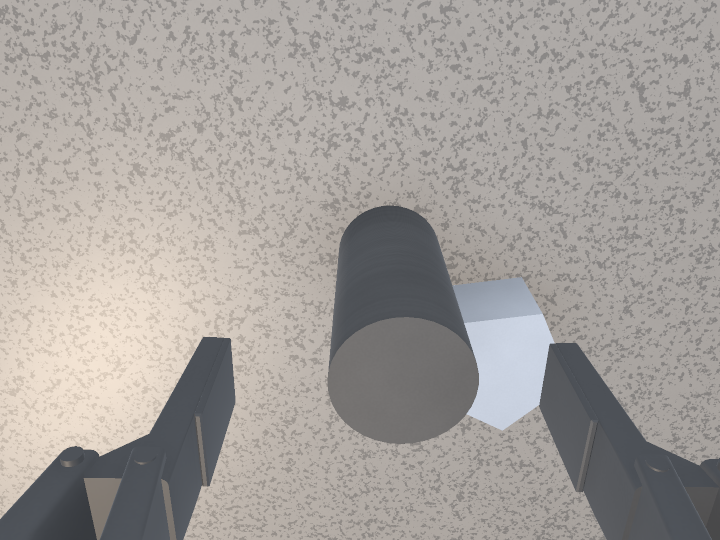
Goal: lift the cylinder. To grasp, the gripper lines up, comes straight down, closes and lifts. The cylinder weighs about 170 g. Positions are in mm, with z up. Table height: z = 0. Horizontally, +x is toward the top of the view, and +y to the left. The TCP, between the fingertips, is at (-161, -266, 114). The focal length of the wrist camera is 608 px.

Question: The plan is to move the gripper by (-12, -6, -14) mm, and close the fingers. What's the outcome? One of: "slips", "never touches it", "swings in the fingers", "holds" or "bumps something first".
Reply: holds

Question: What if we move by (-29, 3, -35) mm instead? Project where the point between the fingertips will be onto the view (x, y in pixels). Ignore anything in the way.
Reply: (375, 385)

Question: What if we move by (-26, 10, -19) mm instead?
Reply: (354, 405)

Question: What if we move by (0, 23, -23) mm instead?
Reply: (314, 332)

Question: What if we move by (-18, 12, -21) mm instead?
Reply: (350, 382)
